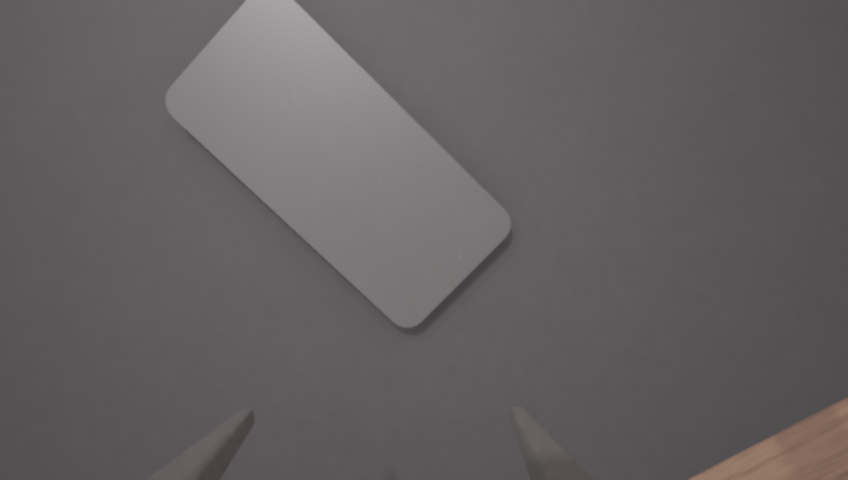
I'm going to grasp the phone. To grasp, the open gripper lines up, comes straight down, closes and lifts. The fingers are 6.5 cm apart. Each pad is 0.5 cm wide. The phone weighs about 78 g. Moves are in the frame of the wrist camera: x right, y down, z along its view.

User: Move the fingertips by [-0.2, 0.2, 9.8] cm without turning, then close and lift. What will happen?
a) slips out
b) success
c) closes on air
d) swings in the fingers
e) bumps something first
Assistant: c

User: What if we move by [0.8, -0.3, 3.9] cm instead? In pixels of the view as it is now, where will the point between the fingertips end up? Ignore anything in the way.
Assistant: [415, 365]
